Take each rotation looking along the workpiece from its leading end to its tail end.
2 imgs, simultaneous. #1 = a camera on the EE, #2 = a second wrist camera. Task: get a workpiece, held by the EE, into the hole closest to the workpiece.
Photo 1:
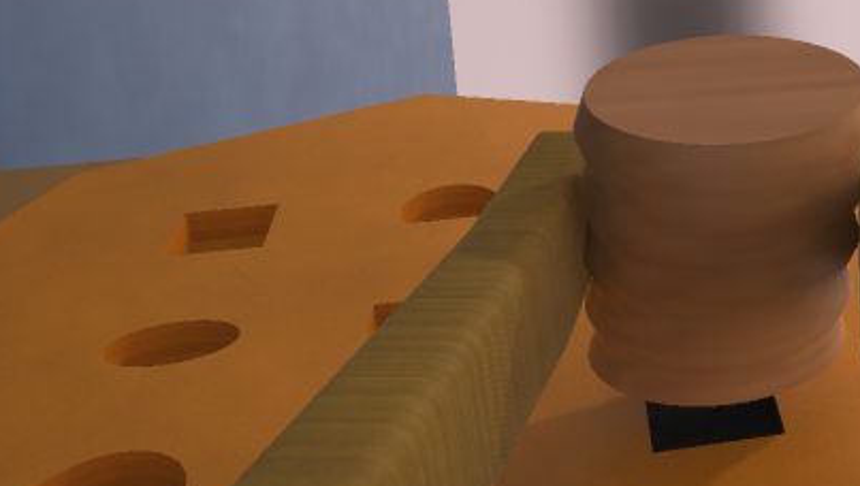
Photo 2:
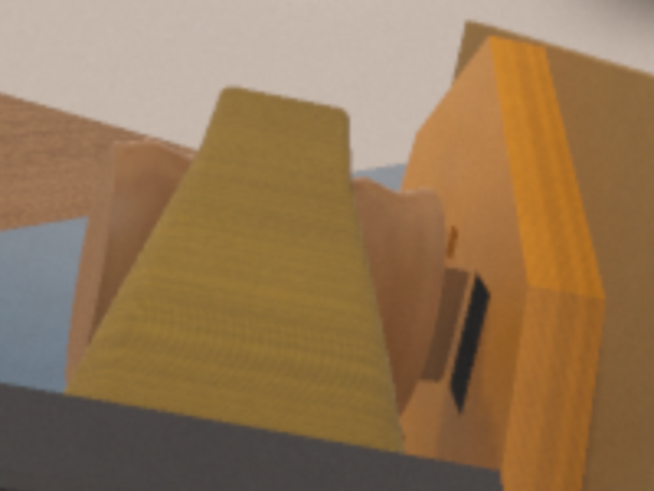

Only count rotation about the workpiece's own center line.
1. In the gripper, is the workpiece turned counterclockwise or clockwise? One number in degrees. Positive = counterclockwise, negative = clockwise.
-13
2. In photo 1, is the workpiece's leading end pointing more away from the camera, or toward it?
away
